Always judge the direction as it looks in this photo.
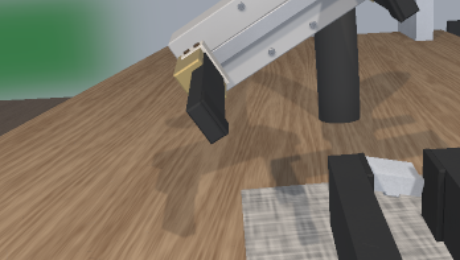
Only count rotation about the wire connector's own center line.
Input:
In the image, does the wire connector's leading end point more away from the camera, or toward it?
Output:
away

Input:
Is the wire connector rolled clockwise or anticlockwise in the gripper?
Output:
clockwise

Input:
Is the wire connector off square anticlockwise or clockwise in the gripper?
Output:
clockwise
